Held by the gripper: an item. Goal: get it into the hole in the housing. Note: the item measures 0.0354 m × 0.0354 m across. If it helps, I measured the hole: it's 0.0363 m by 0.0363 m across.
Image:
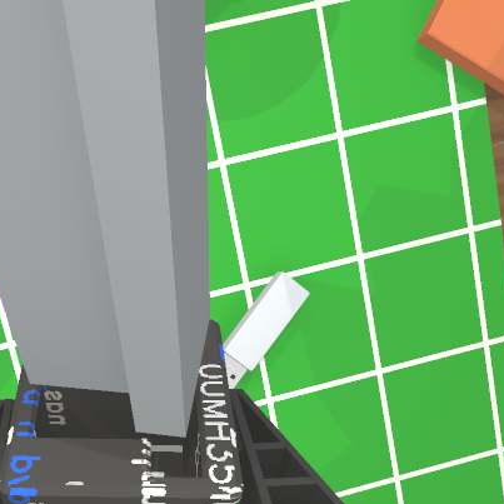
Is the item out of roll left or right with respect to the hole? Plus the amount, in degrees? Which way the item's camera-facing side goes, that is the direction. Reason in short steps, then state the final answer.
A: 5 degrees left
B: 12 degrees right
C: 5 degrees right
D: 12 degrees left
Across its tip, its midline runs from (41, 357) to (199, 370)
Matched to the hole, that would run from (38, 369) to (199, 358)
So it's rolled about 12° left
=> D

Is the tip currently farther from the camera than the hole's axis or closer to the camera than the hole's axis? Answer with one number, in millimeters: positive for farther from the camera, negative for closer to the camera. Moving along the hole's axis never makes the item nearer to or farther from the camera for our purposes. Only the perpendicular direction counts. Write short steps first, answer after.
Tip at (117, 364), hole at (116, 405)
Gap along the axis ≈ 10.3 mm
Pushed straight in, it lands at (118, 395)
Its miss has a component of 10.2 px farther from the camera
Scale that way ≈ 3.28 px/mm
Offset = 10.2 / 3.28 = 3.1 mm
=> 3.1

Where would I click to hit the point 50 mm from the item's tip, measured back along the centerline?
(76, 136)

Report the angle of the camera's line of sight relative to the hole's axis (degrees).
41 degrees

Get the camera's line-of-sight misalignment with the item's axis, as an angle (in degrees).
46 degrees

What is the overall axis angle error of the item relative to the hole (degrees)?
6 degrees
